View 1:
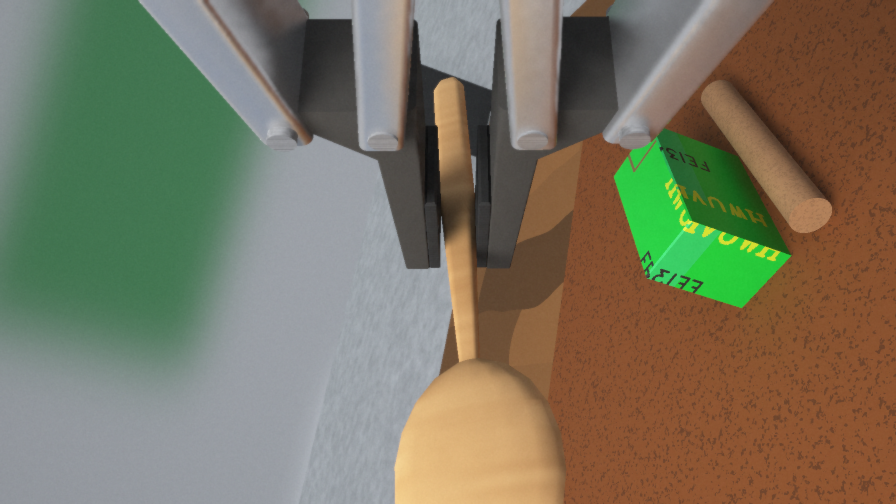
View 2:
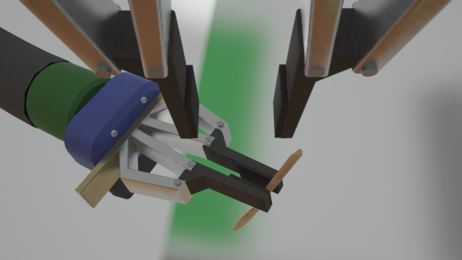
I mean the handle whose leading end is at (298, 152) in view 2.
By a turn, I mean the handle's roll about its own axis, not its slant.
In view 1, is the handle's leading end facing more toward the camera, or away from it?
away
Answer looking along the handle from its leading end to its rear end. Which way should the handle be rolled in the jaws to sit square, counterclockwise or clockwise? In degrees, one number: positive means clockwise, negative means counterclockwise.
-16
